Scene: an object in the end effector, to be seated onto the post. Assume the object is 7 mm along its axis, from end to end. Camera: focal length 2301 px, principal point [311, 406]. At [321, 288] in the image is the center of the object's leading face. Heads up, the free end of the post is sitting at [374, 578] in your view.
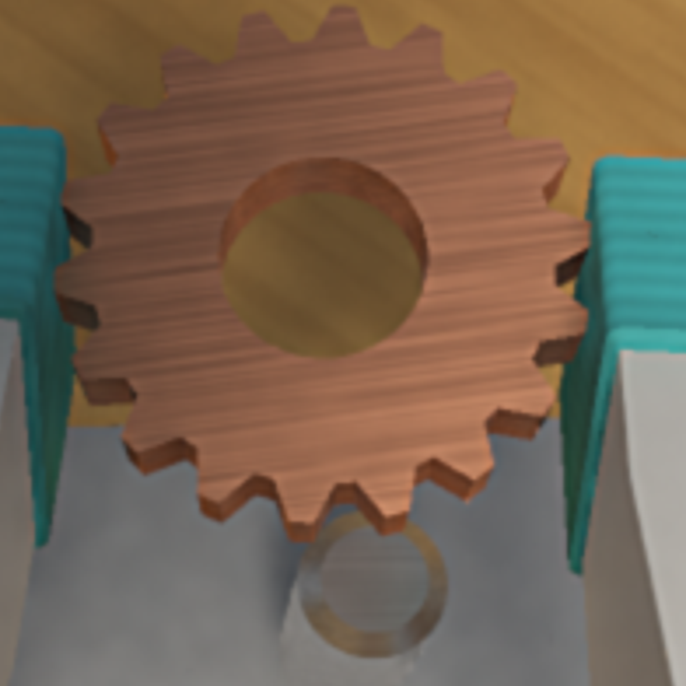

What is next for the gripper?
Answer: Swing the object's top 3.3° right and 3.1° toward the top of the picture, pivoting on its lower end. Shift the object 0.8 cm right and 1.0 cm toward the bottom of the picture. Then push it straight on.
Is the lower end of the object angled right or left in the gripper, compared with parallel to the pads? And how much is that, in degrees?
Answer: 0.0°
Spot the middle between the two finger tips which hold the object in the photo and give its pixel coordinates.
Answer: [323, 268]
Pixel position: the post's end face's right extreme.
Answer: [428, 579]
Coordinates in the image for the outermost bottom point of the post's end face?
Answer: [375, 632]
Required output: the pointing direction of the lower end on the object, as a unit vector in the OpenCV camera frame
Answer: [-0.01, 0.24, 0.97]
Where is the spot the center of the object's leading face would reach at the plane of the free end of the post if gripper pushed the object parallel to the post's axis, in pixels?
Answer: [283, 473]
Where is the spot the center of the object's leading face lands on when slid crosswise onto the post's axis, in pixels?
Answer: [440, 422]
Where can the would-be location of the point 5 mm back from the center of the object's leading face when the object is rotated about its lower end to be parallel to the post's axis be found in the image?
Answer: [327, 263]
